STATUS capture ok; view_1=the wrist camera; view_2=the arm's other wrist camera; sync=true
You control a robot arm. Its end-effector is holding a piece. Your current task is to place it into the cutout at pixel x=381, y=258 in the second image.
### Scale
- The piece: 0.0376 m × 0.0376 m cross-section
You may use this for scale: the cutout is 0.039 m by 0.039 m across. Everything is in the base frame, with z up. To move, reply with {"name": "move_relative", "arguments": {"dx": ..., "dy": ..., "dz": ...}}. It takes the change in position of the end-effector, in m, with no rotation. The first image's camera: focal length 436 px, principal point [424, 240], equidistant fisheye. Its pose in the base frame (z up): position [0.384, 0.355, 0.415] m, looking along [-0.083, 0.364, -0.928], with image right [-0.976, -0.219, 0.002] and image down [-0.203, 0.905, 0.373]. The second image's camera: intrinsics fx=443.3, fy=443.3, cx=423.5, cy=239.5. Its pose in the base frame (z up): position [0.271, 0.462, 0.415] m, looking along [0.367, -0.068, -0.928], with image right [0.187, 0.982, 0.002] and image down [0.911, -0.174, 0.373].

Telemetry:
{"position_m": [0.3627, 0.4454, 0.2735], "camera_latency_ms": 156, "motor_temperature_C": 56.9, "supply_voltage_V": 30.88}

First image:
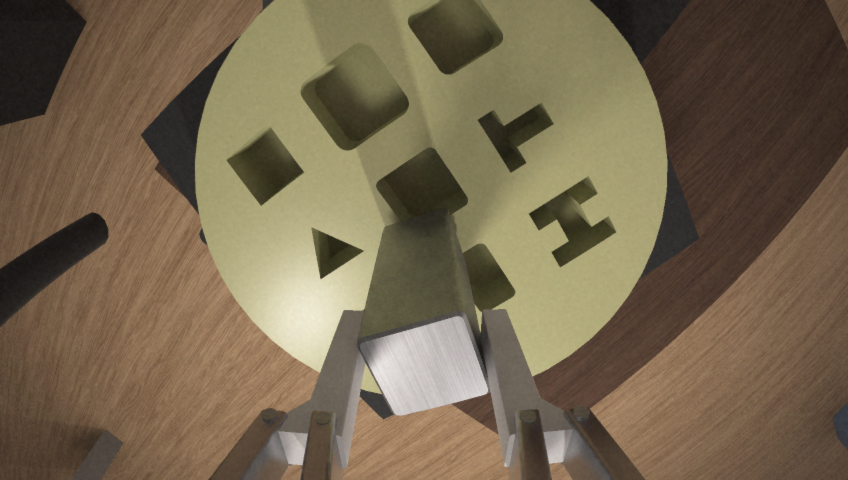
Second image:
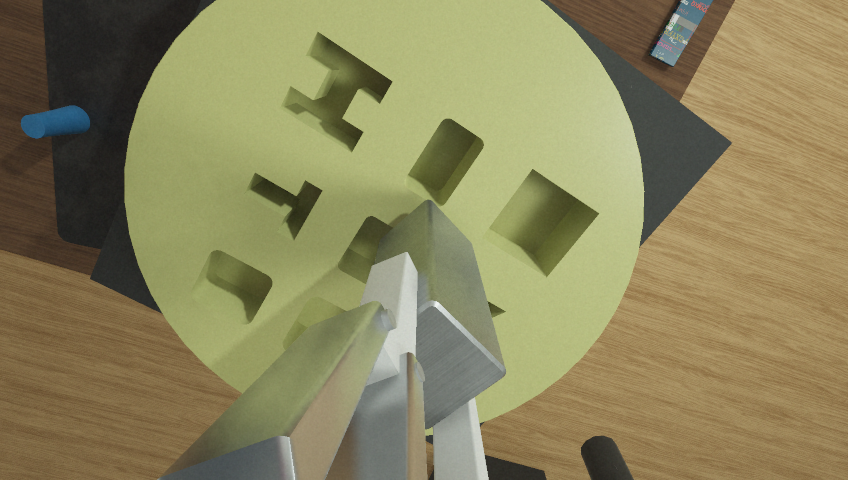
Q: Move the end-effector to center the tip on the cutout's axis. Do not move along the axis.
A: {"name": "move_relative", "arguments": {"dx": 0.0077, "dy": -0.0274, "dz": 0.0000}}

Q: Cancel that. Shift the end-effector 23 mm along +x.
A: {"name": "move_relative", "arguments": {"dx": 0.0230, "dy": 0.0000, "dz": 0.0000}}
